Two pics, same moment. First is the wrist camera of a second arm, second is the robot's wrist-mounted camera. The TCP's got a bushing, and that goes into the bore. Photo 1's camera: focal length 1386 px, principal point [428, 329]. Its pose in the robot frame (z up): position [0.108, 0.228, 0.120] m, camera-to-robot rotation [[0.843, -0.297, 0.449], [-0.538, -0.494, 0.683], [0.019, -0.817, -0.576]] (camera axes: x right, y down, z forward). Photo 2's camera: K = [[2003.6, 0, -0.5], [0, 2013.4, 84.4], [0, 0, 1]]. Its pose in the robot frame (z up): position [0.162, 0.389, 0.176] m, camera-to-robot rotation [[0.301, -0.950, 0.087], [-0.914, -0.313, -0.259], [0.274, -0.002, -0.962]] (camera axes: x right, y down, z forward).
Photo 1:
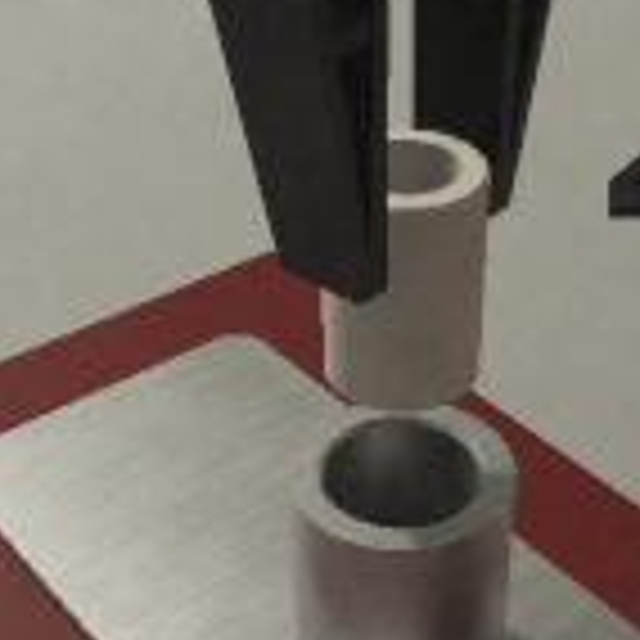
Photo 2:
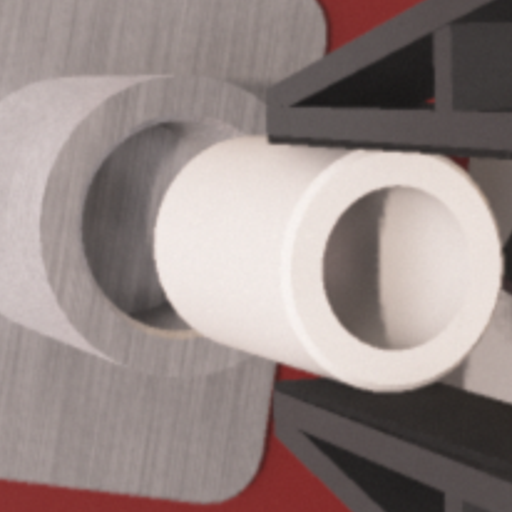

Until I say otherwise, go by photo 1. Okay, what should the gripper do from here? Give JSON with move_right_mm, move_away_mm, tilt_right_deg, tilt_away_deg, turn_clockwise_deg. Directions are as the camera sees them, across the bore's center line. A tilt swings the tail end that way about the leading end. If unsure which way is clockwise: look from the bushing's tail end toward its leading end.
{"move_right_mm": 0.1, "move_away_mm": 0.2, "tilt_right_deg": 0, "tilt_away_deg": 0, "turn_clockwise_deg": 0}

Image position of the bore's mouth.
[402, 469]

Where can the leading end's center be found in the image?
[402, 363]

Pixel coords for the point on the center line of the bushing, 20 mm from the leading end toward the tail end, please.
[405, 198]

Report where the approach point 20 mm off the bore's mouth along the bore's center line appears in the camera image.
[403, 322]

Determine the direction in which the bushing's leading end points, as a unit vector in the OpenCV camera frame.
[-0.02, 0.81, 0.58]

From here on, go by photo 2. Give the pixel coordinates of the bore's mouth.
[183, 226]

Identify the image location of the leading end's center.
[254, 242]

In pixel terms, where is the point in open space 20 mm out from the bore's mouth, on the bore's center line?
[280, 243]

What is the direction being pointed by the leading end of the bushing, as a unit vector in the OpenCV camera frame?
[-0.28, 0.00, 0.96]

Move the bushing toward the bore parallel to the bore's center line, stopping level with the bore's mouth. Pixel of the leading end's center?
[184, 229]

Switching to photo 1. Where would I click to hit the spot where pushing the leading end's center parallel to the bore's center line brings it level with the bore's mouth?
[401, 471]
